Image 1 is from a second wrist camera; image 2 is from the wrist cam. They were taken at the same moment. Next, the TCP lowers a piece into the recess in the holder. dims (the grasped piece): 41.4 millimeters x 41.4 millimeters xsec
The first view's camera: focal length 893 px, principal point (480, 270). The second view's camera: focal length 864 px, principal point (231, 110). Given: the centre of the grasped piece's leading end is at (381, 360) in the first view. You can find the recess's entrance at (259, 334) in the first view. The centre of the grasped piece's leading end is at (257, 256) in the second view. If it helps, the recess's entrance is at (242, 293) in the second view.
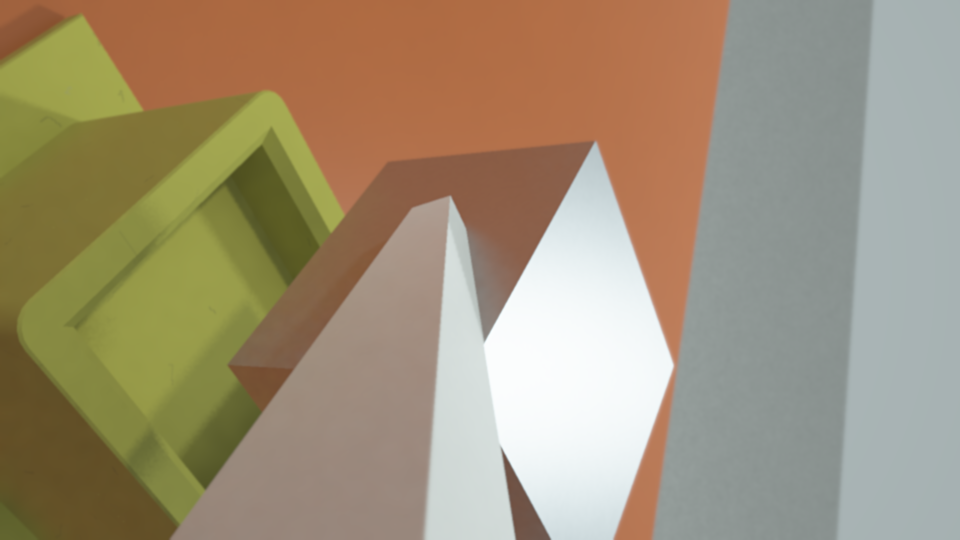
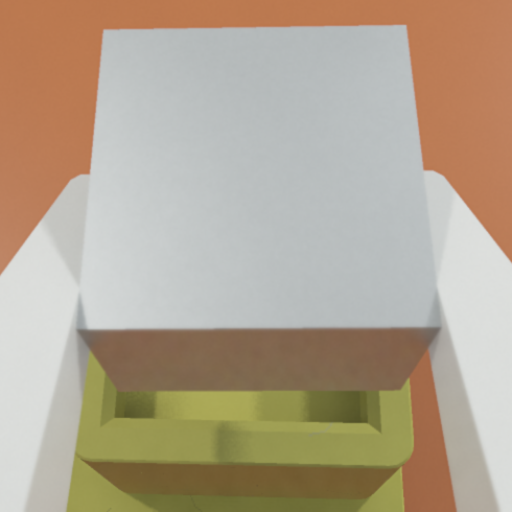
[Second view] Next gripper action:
Move the piece 2.7 mm to the left and 1.9 mm further from the camera. Then push it straight in.
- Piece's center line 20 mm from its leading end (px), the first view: (499, 366)
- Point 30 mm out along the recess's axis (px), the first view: (410, 339)
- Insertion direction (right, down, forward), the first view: [-0.85, 0.02, 0.53]
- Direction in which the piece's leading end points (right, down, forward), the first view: [-0.85, 0.02, 0.53]
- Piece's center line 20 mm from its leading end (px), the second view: (256, 206)
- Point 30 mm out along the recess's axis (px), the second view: (239, 233)
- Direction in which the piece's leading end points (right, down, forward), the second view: [0.03, 0.49, 0.87]
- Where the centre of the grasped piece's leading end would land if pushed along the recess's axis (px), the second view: (257, 302)
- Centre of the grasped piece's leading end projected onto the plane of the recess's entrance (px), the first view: (261, 354)
